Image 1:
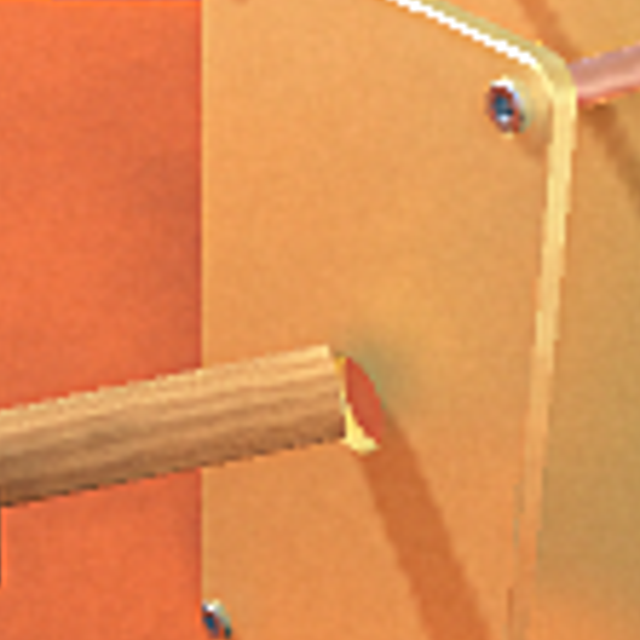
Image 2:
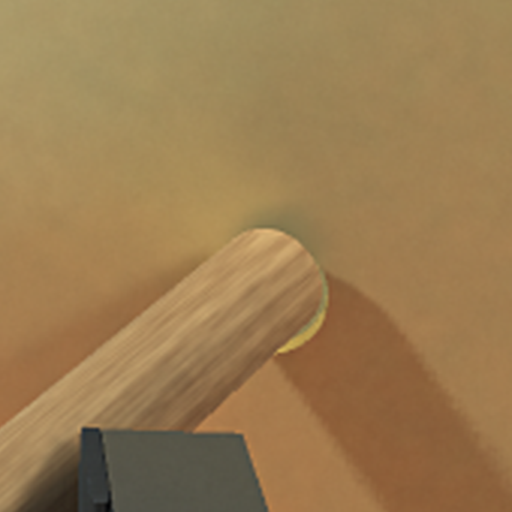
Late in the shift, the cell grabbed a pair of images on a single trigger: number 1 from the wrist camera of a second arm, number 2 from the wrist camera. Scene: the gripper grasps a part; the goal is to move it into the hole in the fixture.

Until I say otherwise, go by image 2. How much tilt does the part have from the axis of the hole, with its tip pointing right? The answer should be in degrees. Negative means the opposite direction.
+25
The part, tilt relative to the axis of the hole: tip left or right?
Right
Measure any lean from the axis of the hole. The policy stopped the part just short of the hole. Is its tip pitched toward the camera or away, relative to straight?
Its tip is pitched toward the camera.
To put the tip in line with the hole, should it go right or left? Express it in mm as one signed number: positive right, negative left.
-0.1
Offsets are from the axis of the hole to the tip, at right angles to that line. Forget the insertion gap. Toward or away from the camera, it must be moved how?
Away from the camera
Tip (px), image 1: (334,391)
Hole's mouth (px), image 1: (351,404)
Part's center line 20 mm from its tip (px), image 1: (173,424)
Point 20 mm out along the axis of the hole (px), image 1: (216,451)
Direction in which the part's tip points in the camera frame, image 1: [0.98, -0.20, -0.02]
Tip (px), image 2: (270,281)
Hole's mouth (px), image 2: (268,297)
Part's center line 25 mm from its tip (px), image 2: (161,376)
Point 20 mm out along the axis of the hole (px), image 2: (268,361)
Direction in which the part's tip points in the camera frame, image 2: [0.51, -0.42, 0.75]
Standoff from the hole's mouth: 2.7 mm
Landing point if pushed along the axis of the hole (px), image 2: (270,273)
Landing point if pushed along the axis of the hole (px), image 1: (351,385)
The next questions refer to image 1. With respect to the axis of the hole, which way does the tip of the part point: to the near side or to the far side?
Near side
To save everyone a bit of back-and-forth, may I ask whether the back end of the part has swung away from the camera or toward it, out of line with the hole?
Away
